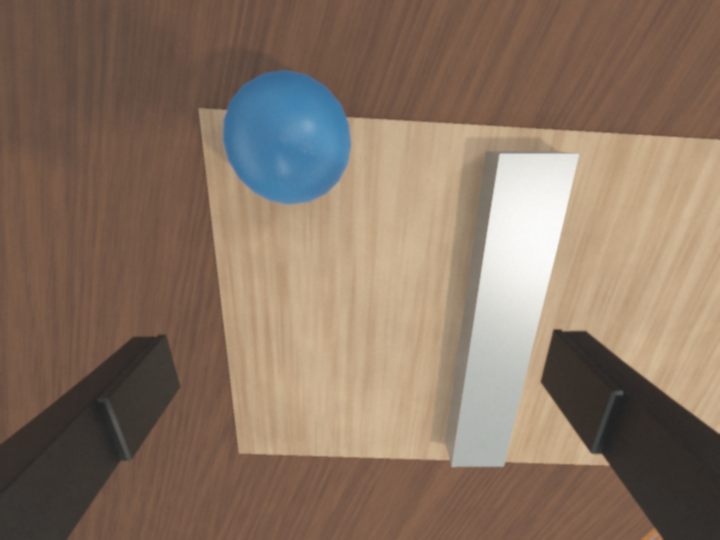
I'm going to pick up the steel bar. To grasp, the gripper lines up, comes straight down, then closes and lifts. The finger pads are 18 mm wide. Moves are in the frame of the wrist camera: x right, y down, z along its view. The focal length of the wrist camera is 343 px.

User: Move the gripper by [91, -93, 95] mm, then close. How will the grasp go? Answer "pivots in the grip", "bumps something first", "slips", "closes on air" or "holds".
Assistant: pivots in the grip

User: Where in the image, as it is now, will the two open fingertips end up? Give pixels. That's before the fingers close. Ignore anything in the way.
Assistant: [434, 146] and [617, 144]

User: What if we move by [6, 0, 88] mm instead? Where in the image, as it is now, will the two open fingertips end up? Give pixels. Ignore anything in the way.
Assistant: [277, 316] and [467, 314]

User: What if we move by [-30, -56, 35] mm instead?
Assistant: [143, 186] and [414, 183]
